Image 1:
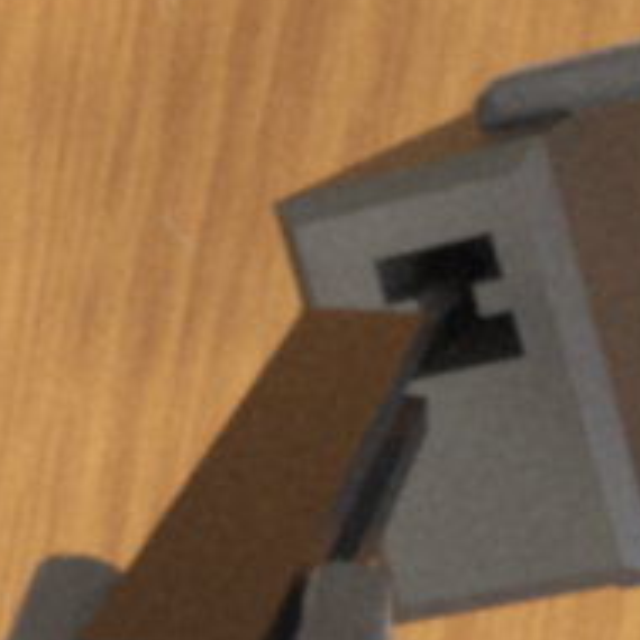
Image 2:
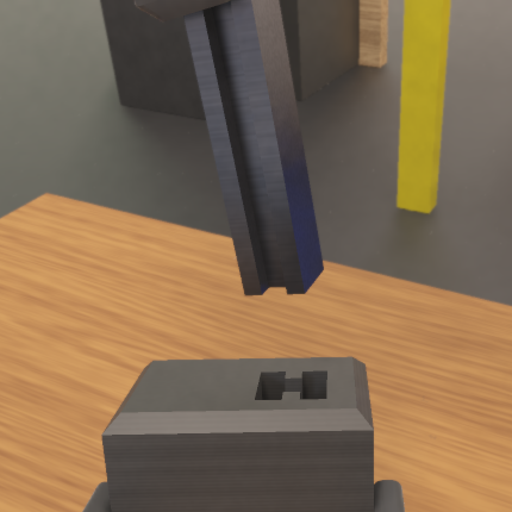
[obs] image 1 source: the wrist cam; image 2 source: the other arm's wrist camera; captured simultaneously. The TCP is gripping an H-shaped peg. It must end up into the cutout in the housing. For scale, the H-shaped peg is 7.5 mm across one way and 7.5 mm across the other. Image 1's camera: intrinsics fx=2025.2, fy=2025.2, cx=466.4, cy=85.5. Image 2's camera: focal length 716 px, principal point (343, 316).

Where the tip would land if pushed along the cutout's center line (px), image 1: (427, 320)
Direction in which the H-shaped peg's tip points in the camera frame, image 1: [0.15, -0.22, 0.96]
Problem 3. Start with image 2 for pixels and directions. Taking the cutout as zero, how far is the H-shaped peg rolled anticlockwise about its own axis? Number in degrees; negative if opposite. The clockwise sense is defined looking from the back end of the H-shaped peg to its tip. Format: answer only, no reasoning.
-17
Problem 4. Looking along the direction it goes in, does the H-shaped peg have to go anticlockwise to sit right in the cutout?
Yes
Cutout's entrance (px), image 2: (292, 384)
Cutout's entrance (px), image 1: (448, 308)
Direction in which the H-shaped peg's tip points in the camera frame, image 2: [0.15, 0.90, 0.40]
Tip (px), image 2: (285, 282)
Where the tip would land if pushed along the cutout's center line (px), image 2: (289, 379)
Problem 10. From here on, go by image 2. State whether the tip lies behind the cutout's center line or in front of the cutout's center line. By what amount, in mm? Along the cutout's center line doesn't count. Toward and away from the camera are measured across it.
1.7 mm behind
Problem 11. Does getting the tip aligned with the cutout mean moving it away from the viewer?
No
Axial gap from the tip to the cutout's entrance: 12.6 mm
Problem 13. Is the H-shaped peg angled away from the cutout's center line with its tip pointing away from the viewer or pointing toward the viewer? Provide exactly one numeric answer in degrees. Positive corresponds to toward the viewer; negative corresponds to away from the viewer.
-5
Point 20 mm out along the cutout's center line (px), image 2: (286, 224)
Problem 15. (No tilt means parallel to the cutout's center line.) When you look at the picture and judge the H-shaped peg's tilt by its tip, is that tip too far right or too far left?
The tip is too far right.
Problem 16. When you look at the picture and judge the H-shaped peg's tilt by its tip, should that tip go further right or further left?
The tip should go further left.
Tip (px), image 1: (366, 368)
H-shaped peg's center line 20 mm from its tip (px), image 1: (289, 508)
